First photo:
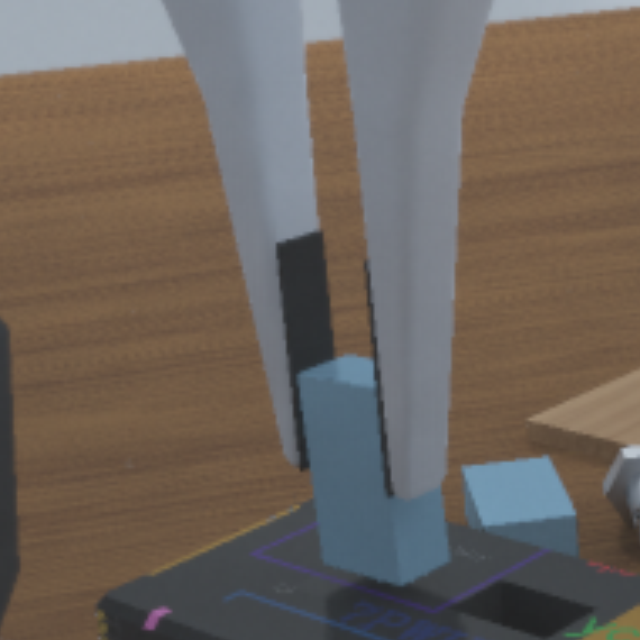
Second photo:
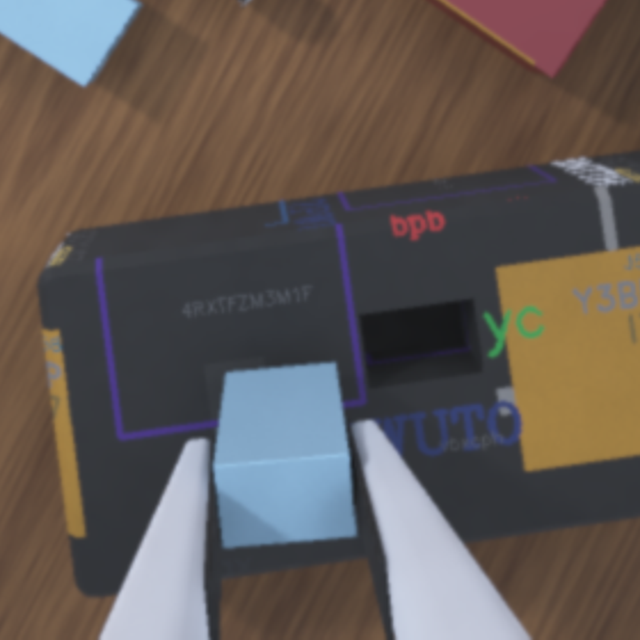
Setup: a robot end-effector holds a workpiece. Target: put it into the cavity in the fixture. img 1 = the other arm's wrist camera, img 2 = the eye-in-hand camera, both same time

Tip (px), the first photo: [386, 563]
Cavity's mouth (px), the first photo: [522, 608]
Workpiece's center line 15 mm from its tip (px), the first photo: [372, 456]
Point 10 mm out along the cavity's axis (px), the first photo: [517, 536]
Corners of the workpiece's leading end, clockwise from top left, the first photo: [323, 564], [372, 541], [450, 562], [401, 587]
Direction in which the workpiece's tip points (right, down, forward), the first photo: [0.10, 0.96, 0.26]
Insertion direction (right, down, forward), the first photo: [0.07, 0.95, 0.29]
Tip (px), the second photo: [284, 400]
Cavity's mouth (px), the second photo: [421, 343]
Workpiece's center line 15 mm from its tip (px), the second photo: [284, 451]
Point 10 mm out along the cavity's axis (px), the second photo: [435, 370]
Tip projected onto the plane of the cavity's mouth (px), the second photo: [283, 391]
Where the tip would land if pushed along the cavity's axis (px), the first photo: [388, 583]
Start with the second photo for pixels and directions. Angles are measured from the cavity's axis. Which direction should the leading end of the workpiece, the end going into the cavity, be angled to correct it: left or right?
left
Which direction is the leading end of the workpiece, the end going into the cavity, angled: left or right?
right
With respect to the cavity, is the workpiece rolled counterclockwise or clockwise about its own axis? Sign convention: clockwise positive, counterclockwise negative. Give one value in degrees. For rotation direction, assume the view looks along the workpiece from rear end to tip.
2
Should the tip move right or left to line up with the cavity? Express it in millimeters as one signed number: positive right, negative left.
20.5
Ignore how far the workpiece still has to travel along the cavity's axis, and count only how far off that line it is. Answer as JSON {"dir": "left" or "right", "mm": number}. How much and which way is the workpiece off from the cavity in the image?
{"dir": "left", "mm": 20.5}
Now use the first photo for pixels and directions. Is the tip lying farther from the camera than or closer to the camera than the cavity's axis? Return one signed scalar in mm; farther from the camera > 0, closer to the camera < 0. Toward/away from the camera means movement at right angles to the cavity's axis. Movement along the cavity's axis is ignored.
11.3
